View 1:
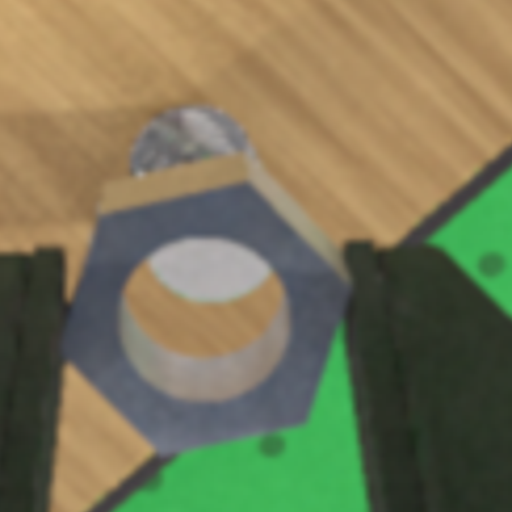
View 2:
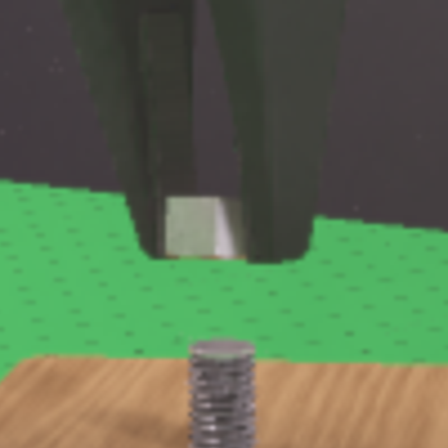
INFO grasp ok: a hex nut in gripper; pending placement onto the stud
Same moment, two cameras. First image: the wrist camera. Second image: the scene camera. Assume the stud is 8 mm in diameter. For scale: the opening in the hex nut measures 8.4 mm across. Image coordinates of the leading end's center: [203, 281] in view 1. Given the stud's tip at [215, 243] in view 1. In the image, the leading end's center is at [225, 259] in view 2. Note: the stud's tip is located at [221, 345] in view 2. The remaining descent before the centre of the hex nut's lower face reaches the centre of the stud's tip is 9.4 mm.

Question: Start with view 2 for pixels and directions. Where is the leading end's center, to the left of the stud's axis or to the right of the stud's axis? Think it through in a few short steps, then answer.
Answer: Leading end at [225, 259], stud at [221, 345]
Gap along the axis ≈ 9.4 mm
Pushed straight on, it lands at [226, 340]
Its miss has a component of 5.6 px to the right
Scale that way ≈ 8.8 px/mm
Offset = 5.6 / 8.8 = 0.6 mm
Answer: Right

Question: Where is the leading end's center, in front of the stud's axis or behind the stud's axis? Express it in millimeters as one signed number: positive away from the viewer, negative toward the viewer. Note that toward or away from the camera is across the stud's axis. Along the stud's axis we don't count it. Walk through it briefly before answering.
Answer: View 2: leading end at [225, 259], stud at [221, 345]
View 1: leading end at [203, 281], stud at [215, 243]
Let g be the gap along the axis, d the offset away from view 2's camera, and s the offset to the right in view 2
s ≈ 0.6 mm
In view 2 it looks 9.7 mm out along the axis: 0.98 g + 0.21 d = 9.7
In view 1 it looks 1.7 mm out along the axis: 0.44 g - 0.72 d - 0.54 s = 1.7
Solving: g = 9.3 mm, d = 2.9 mm
Answer: 2.9

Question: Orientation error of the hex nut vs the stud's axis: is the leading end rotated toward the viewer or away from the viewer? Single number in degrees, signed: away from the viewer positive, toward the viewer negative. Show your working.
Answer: If it were straight, the hex nut would be seen about 79° from end-on
It's seen about 90° from end-on
Its rear end leans 90 - 79 = 11° away from the viewer, so its leading end points toward the viewer
Answer: -11
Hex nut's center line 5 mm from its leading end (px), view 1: [203, 309]
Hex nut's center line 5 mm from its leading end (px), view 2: [228, 215]
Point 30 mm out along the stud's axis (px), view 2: [217, 82]
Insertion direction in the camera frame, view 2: [0.02, 0.98, 0.19]
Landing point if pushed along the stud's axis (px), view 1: [183, 209]
